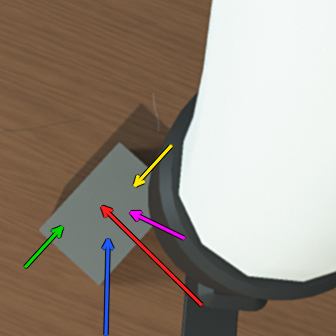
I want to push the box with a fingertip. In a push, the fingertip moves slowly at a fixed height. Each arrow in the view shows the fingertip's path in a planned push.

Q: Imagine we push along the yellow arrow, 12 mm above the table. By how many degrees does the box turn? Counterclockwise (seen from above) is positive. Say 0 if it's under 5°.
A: 0
